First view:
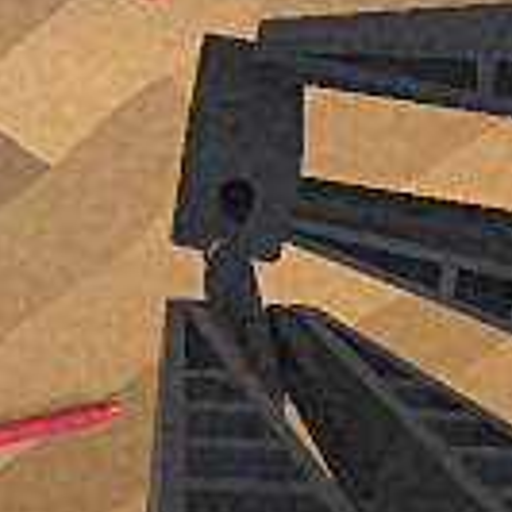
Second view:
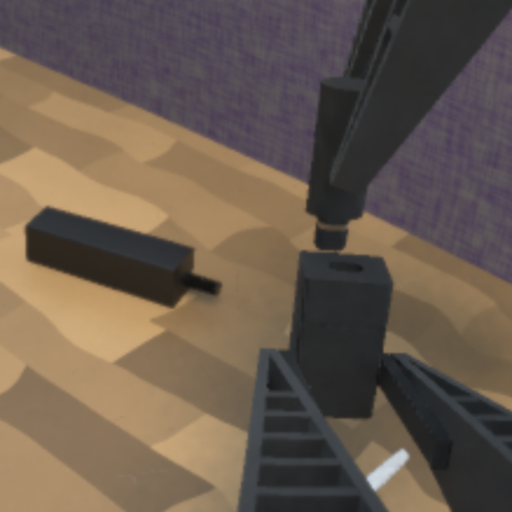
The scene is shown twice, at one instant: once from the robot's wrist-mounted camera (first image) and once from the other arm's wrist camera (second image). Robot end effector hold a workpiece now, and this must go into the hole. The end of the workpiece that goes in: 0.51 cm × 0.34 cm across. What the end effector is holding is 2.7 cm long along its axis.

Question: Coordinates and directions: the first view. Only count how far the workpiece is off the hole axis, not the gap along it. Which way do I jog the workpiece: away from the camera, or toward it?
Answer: toward
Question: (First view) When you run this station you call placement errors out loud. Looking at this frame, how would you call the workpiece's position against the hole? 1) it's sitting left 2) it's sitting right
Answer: 1
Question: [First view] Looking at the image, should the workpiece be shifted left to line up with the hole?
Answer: No
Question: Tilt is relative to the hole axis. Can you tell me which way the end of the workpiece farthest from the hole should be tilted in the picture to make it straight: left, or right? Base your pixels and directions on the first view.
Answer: Left
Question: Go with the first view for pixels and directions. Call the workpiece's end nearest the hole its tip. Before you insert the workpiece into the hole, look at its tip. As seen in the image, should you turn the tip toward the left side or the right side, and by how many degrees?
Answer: The right side, 12 degrees
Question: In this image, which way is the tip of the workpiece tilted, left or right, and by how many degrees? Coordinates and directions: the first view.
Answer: Left, 12 degrees
